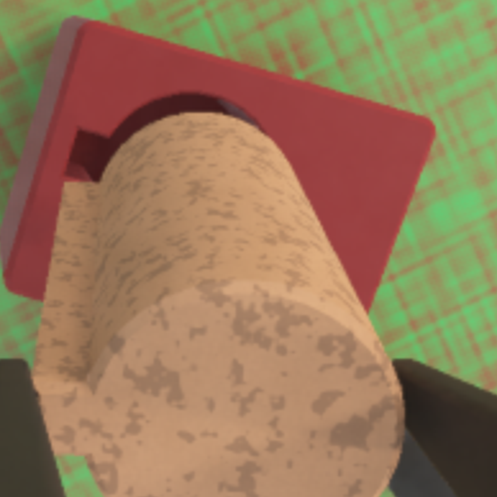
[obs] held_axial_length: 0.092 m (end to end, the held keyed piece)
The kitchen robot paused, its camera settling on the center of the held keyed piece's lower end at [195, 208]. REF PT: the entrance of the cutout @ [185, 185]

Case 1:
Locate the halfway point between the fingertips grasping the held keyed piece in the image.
[203, 376]
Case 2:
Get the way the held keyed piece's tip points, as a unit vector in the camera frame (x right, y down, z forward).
[0.13, -0.34, 0.93]
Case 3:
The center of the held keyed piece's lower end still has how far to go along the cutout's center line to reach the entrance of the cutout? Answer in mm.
Hard to tell when looking along the axis: probably 21 to 48 mm. A side view would settle it.
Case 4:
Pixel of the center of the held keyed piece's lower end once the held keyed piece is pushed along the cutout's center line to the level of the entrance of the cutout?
[173, 187]
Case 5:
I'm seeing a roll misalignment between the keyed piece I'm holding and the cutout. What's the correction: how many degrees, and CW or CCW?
16° CW
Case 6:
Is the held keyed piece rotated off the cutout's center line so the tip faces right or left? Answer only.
right
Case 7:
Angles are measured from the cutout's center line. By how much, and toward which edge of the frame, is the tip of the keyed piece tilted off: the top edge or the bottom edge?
7° toward the top edge
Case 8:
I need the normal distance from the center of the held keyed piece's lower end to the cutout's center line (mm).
2.6 mm
